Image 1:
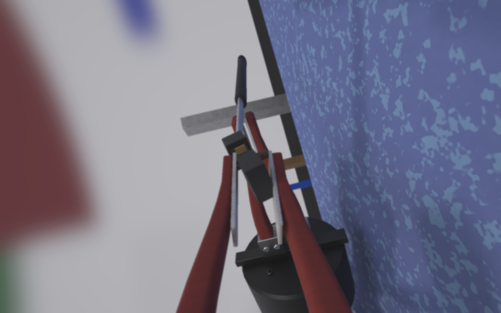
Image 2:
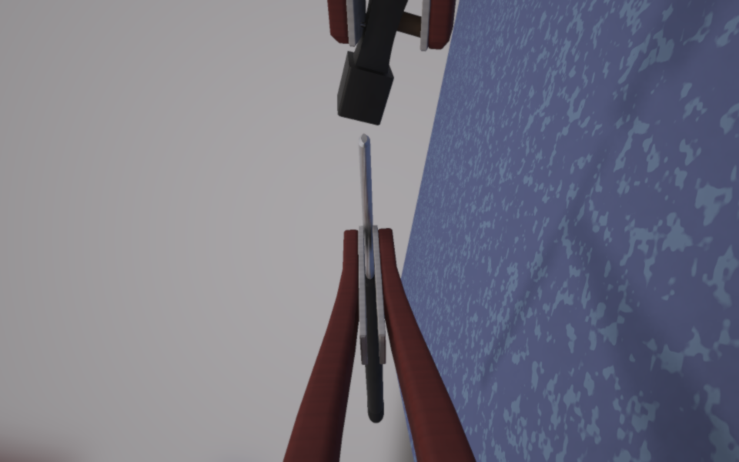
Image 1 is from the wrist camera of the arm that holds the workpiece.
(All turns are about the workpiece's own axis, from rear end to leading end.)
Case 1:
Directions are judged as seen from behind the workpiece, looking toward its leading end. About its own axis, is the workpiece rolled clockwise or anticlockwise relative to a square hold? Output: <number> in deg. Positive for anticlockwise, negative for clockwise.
18
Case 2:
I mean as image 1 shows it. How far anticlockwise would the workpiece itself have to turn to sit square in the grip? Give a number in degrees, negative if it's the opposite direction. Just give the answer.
-18
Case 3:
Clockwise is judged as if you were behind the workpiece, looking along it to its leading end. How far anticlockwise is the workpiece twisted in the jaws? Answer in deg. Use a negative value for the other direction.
18
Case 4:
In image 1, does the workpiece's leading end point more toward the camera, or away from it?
away
